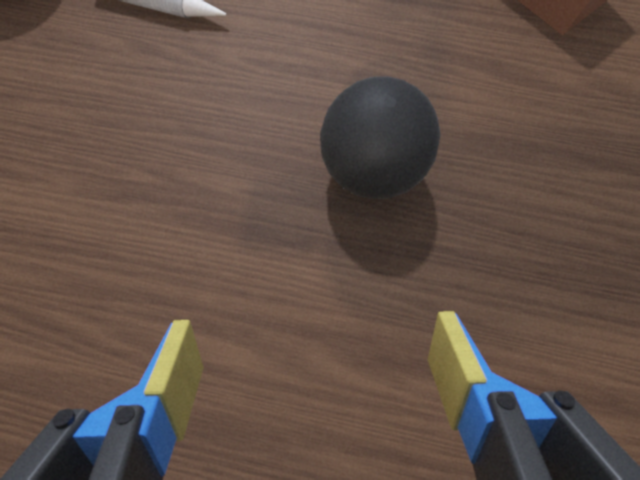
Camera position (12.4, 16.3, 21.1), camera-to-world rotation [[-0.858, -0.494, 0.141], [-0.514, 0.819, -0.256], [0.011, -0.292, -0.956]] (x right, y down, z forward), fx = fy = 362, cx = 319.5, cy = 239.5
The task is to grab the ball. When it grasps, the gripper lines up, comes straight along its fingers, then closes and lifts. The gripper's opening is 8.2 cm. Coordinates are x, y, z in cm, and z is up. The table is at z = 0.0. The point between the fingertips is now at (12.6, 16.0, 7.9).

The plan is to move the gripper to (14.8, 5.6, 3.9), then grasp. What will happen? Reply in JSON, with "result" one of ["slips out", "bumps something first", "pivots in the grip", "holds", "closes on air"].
{"result": "holds"}
